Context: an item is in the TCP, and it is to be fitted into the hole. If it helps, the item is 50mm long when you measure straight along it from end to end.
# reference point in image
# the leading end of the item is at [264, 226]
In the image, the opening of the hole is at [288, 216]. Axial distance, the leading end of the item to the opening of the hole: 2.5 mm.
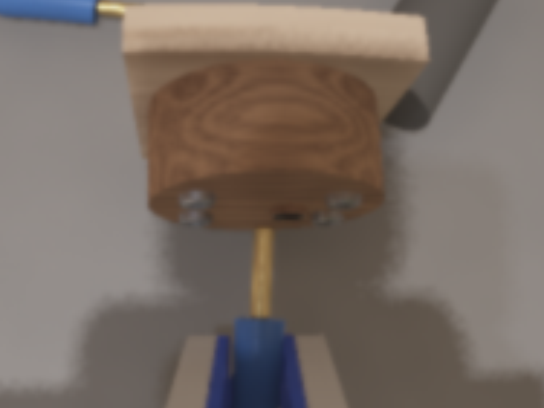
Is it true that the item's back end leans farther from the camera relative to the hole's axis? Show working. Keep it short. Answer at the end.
If it were straight, the item would be seen about 77° from end-on
It's seen about 85° from end-on
Its back end leans 85 - 77 = 8° farther from the camera, so its leading end points closer to the camera
Final answer: yes

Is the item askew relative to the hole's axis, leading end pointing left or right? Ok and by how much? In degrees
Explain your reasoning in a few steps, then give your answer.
Leading end at [264, 226]
30 mm back along its center line: [256, 380]
If it were straight, that would be at [269, 382]
The difference has a component of 12.8 px left
At about 5.2 px/mm, that's 12.8 / 5.2 = 2.5 mm
Its back end leans asin(2.5 / 30) = 5° that way, so its leading end points right
Final answer: 5 degrees right

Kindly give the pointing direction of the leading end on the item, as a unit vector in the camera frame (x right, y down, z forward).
[0.05, -0.99, -0.13]

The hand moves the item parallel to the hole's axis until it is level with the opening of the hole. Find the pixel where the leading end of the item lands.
[264, 214]

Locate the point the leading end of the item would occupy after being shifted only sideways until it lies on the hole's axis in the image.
[288, 228]

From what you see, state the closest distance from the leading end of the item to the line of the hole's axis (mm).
5.5
